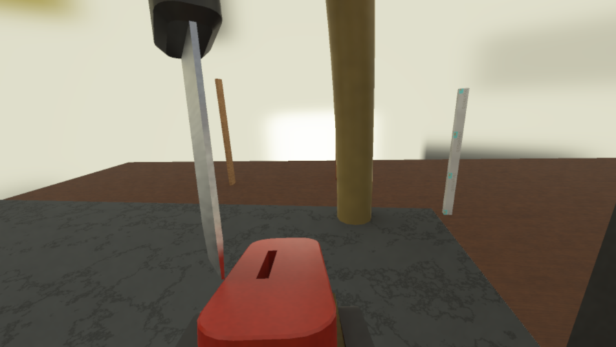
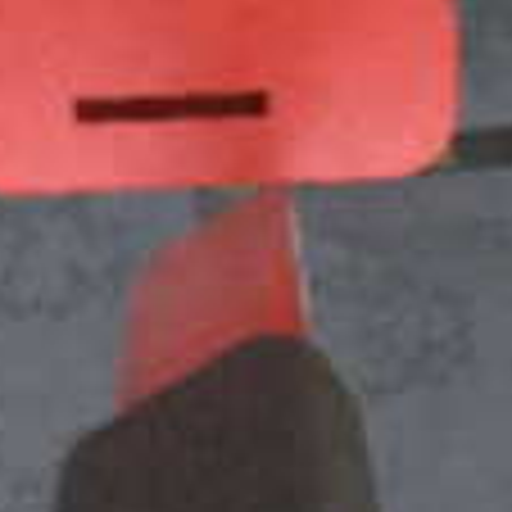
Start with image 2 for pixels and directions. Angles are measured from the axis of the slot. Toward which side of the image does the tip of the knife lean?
Left

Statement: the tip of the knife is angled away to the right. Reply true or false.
false

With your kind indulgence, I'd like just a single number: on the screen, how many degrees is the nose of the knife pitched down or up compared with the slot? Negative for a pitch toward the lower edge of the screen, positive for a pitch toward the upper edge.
+4°

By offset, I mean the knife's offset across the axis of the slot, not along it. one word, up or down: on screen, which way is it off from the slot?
down

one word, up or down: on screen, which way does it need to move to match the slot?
up

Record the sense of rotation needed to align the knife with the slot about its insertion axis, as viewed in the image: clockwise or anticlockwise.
clockwise

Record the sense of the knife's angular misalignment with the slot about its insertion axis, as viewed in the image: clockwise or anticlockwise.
anticlockwise

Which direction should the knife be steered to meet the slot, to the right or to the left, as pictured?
It should be steered to the left.

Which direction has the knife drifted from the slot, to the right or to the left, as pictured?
It has drifted to the right.
